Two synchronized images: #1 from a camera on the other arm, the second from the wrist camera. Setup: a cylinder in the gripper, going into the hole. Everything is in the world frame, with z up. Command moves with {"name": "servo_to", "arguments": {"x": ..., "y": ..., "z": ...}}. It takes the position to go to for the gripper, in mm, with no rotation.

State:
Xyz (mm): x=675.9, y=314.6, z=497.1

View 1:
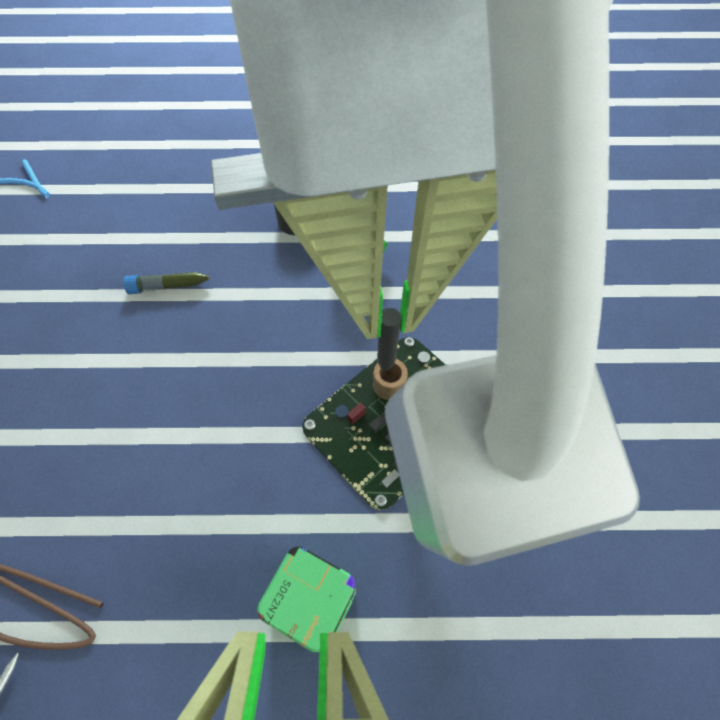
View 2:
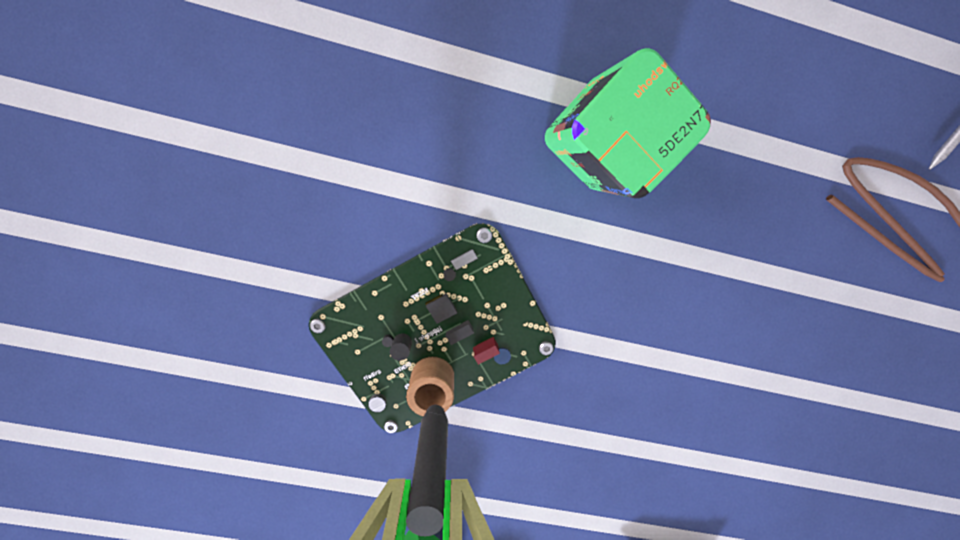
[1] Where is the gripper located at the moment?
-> x=675.9, y=314.6, z=497.1
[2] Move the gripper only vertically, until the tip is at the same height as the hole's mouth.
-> {"name": "servo_to", "arguments": {"x": 675.9, "y": 314.6, "z": 489.6}}
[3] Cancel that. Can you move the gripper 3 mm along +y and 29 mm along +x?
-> {"name": "servo_to", "arguments": {"x": 704.9, "y": 317.6, "z": 497.1}}
